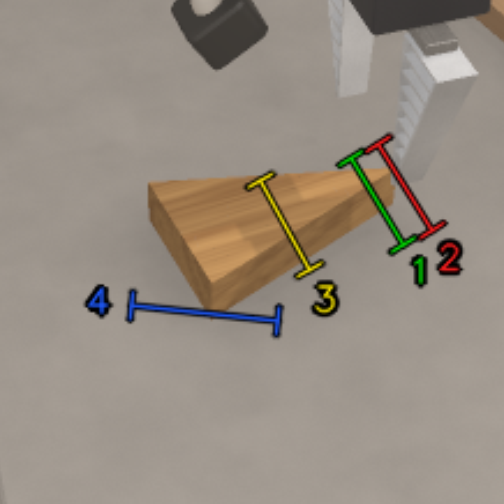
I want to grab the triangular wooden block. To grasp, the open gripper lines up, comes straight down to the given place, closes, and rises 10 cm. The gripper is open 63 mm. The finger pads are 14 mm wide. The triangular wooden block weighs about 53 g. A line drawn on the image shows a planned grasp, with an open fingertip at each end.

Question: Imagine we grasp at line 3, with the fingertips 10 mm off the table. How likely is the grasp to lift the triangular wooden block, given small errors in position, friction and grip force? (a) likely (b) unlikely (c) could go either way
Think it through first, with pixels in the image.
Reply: Open fingertips: [260, 180] and [309, 269]
Way in: clear.
The fingers overlap it by 13 mm from their tips.
Width at the pads: 42 mm
Once gripped, the pads press on it about 20° from head-on.
Weight: about 53 g
Center of mass: [252, 227], 15 mm horizontally from the middle of where it's gripped
The pads can hold that.
Answer: a
